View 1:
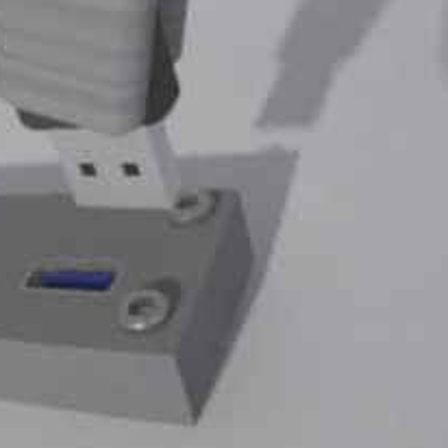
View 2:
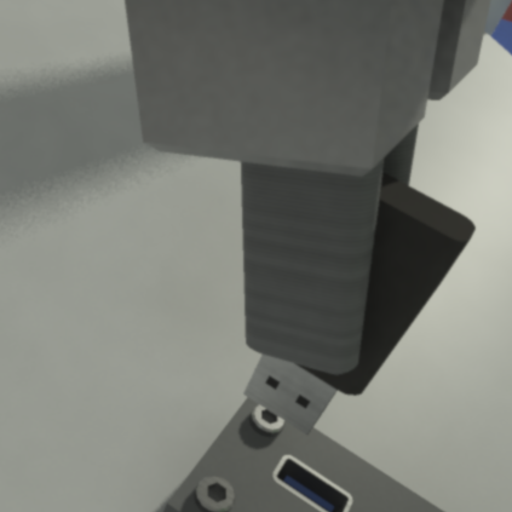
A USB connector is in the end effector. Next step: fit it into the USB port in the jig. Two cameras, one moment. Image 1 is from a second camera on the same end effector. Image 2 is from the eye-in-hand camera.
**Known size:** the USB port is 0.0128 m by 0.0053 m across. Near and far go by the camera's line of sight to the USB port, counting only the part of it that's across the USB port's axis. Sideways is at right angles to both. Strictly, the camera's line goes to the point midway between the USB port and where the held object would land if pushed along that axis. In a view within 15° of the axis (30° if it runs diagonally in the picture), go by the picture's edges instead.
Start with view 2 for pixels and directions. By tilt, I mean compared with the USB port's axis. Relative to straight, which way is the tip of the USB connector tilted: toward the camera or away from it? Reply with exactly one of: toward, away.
toward
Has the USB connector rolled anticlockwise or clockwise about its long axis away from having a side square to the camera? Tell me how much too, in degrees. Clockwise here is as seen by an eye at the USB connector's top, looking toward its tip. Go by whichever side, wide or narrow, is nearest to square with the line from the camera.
4° clockwise
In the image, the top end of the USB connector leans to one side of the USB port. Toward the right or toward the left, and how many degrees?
Toward the left, 2°
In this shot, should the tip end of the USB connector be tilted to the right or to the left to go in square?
It should be tilted to the left.
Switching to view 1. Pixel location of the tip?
(129, 196)
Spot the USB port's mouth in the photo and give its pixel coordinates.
(72, 276)
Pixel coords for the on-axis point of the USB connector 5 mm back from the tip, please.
(117, 162)
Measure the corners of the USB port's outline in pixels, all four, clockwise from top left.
(39, 262), (122, 264), (108, 292), (23, 287)
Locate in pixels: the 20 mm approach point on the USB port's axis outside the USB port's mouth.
(21, 152)
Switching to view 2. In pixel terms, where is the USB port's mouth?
(312, 487)
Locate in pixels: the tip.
(280, 407)
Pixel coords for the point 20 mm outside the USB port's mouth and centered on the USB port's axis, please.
(367, 422)
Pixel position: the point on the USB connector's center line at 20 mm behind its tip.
(333, 314)
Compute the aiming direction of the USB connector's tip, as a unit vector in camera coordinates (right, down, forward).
[-0.27, 0.65, 0.71]
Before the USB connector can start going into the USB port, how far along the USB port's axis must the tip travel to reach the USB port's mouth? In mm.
12.8 mm
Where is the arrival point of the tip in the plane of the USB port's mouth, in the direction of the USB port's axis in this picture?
(253, 450)
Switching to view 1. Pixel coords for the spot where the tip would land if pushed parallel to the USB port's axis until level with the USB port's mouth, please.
(156, 278)
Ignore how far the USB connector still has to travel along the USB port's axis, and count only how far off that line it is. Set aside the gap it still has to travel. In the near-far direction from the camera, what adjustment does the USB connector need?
Move it farther from the camera.
